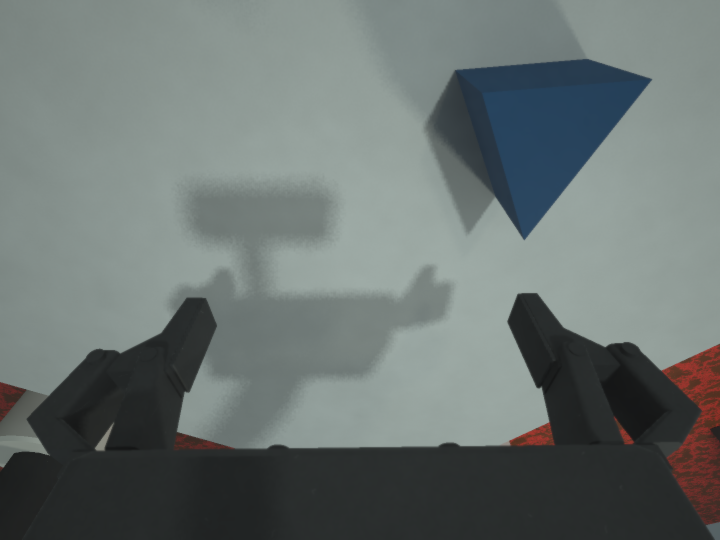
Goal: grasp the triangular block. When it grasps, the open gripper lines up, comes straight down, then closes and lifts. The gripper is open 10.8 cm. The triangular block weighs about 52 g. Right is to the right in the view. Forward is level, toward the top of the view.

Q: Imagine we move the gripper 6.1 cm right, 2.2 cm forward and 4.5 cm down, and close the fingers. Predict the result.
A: It's held firmly, and lifts cleanly.

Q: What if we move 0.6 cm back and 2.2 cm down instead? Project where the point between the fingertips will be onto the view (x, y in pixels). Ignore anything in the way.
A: [361, 280]

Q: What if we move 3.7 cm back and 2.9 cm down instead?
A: [360, 320]

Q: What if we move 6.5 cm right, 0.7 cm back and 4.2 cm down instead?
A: [498, 255]

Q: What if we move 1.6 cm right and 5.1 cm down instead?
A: [394, 232]
